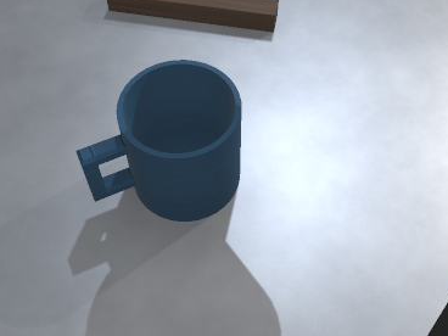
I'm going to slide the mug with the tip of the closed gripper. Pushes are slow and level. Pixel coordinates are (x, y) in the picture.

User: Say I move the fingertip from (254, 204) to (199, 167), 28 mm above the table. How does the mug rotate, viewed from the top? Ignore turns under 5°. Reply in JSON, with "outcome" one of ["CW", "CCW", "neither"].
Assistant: {"outcome": "neither"}
